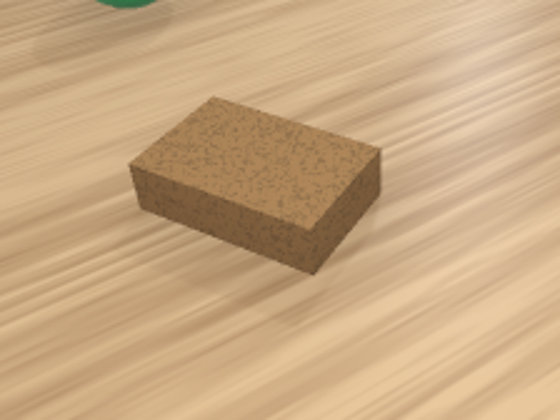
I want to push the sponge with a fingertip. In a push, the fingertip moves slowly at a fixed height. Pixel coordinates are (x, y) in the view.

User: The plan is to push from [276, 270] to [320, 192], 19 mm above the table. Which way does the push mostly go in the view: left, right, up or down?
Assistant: up

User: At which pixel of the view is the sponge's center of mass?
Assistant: [259, 178]

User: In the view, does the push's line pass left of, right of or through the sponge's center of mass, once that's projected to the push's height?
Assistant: Right of it

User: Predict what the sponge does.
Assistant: It slides, and turns counterclockwise by about 30° (seen from above).
